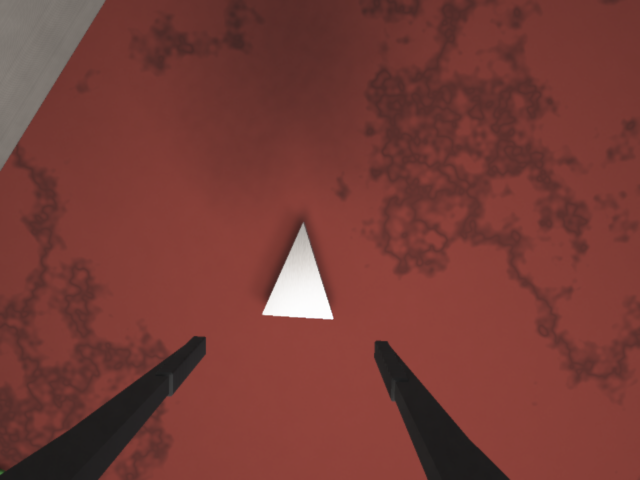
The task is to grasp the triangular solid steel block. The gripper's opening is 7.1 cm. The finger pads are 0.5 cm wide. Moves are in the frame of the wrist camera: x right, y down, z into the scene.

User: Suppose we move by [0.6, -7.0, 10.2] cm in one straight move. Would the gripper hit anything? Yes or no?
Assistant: No

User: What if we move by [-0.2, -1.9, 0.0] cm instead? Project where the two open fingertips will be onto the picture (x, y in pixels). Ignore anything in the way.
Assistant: [201, 300] and [369, 305]

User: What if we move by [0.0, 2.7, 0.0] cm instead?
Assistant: [206, 408] and [374, 412]
